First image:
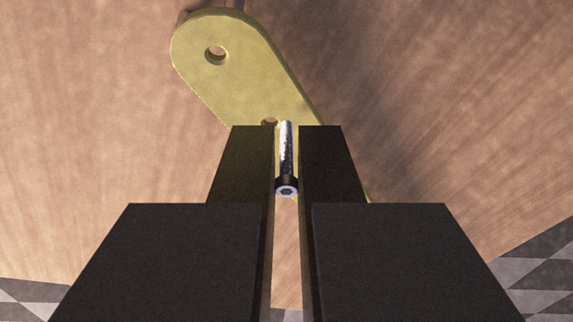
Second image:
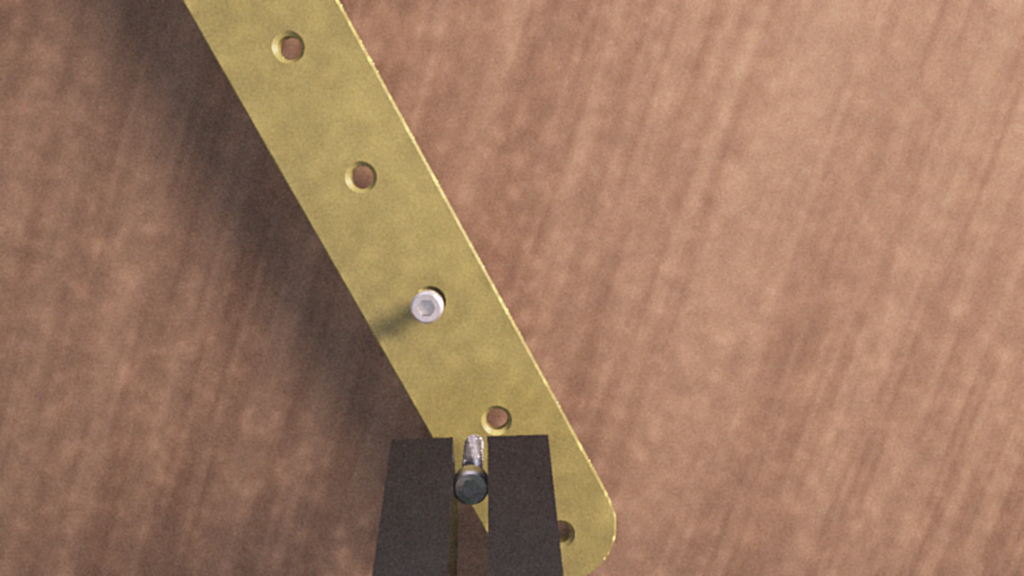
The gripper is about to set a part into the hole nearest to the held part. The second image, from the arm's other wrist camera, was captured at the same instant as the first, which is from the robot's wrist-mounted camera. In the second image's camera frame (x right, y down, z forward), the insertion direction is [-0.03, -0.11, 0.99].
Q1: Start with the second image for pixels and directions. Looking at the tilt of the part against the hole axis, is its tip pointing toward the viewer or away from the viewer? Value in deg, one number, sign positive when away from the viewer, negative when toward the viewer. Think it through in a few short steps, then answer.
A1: If it were straight, the part would be seen about 19° from end-on
It's seen about 19° from end-on
Its rear end leans 19 - 19 = 0°
Answer: 0
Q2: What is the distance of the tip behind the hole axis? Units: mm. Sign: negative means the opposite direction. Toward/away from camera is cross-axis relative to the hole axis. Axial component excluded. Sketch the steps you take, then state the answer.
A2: The second image: tip at (473, 443), hole at (496, 420)
The first image: tip at (286, 124), hole at (270, 124)
Let g be the gap along the axis, d the offset away from the second image's camera, and s the offset to the right in the second image
s ≈ -4.7 mm
In the second image it looks 4.5 mm out along the axis: 0.29 g + 0.96 d + 0.05 s = 4.5
In the first image it looks -0.2 mm out along the axis: 0.73 g - 0.69 d + 0.01 s = -0.2
Solving: g = 3.5 mm, d = 3.9 mm
Answer: 3.9
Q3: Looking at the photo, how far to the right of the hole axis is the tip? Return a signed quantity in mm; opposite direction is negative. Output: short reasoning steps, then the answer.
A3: Tip at (473, 443), hole at (496, 420)
Gap along the axis ≈ 3.4 mm
Pushed straight in, it lands at (474, 438)
Its miss has a component of 22.1 px to the left
Scale that way ≈ 4.76 px/mm
Offset = 22.1 / 4.76 = 4.6 mm
Answer: -4.6
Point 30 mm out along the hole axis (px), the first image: (267, 208)
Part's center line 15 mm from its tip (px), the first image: (286, 164)
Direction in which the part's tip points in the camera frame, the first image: [0.00, -0.79, 0.62]
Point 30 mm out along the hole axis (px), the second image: (498, 473)
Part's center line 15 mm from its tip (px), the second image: (472, 470)
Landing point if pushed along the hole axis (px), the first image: (286, 115)
